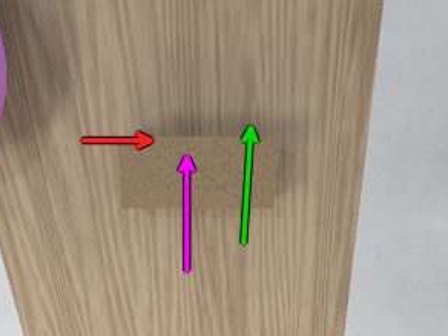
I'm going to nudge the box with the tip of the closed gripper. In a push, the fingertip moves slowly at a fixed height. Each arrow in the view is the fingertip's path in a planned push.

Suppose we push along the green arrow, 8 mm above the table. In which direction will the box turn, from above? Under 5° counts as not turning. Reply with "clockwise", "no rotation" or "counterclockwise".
counterclockwise
